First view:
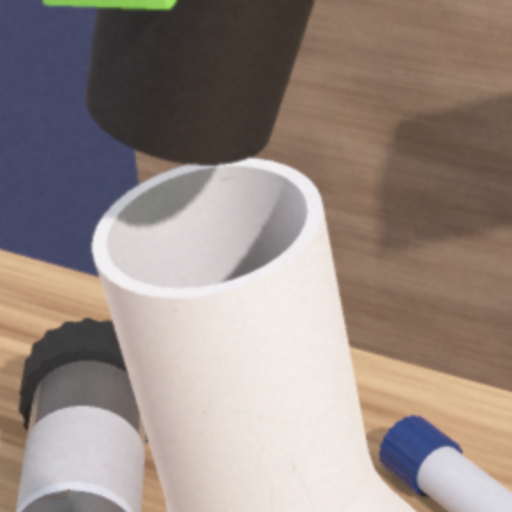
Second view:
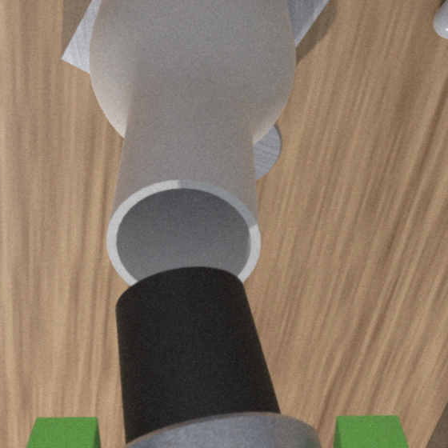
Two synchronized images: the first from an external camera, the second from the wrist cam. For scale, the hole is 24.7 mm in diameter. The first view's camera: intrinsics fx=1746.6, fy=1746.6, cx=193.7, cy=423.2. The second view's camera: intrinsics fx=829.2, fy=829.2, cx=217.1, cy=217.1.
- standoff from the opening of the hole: 1.58 cm
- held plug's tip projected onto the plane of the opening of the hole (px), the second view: (183, 244)
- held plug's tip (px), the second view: (180, 301)
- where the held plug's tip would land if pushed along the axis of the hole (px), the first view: (205, 225)
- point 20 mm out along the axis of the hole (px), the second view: (180, 318)
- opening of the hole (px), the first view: (206, 224)
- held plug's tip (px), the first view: (178, 112)
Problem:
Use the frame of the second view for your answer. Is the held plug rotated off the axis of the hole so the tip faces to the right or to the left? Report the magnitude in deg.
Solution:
left, 11.6 degrees
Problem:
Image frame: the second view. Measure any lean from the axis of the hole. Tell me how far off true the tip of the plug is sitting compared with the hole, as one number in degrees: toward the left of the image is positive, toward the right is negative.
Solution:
11.6°
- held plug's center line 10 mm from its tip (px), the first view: (196, 35)
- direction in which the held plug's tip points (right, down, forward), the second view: [-0.18, -0.81, 0.56]
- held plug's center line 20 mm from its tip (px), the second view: (201, 414)
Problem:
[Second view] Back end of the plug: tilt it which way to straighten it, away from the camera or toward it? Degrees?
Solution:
Toward the camera, 20.0°
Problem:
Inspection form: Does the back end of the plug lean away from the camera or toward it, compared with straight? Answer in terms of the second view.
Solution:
The back end leans 20.0° away from the camera.
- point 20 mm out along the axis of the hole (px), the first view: (171, 81)
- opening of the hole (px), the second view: (183, 245)
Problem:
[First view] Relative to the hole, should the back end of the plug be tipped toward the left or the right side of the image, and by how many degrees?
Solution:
Toward the left side, 22.9 degrees
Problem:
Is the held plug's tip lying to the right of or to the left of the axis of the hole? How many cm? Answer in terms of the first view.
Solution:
left, 0.01 cm
